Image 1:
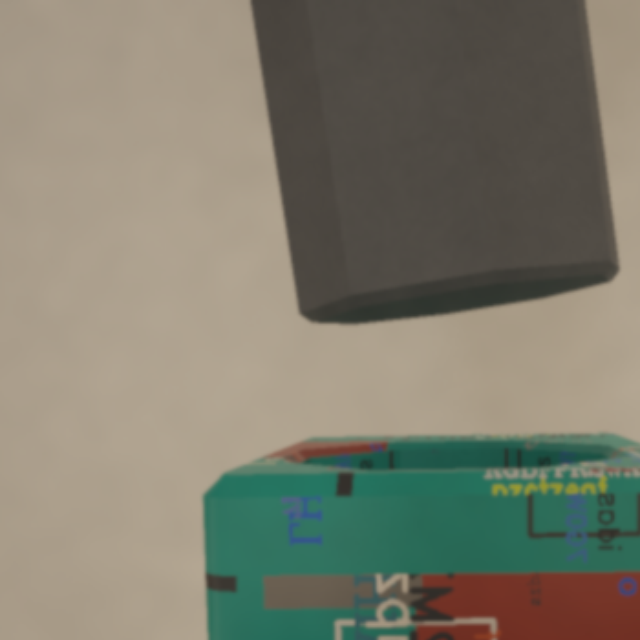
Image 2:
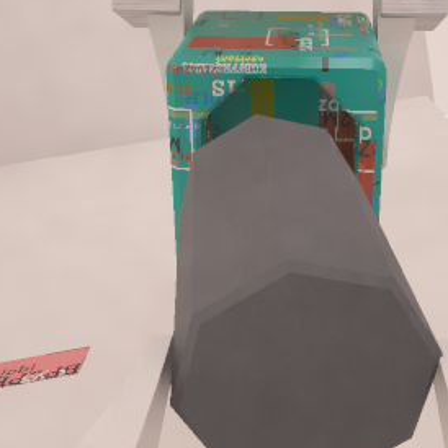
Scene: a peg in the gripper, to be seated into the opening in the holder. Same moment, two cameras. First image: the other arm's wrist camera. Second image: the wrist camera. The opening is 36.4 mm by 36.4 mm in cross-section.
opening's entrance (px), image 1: [454, 452]
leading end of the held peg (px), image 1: [464, 302]
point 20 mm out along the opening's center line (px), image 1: [451, 279]
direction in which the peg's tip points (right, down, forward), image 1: [0.14, 0.99, 0.08]
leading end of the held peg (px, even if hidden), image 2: [270, 198]
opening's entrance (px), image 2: [279, 155]
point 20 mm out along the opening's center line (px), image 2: [276, 189]
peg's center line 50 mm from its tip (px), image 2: [296, 326]
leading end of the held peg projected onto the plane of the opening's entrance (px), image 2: [273, 167]
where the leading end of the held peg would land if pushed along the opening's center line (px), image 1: [466, 450]
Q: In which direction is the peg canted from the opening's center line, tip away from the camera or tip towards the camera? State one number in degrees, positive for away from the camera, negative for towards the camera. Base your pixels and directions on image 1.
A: 0
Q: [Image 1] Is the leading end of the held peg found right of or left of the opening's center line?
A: right
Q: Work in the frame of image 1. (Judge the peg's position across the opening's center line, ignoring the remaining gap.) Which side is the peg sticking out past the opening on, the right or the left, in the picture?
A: right
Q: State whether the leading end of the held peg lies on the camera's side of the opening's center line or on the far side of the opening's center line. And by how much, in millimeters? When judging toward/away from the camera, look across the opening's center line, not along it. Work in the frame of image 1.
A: far side, 3.0 mm
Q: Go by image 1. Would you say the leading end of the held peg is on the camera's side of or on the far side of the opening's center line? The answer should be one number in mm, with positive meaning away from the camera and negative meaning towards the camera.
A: 3.0
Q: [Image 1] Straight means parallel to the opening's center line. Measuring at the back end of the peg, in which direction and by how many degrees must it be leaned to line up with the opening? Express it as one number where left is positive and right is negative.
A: -7°
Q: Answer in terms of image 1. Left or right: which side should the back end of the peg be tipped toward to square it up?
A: Right
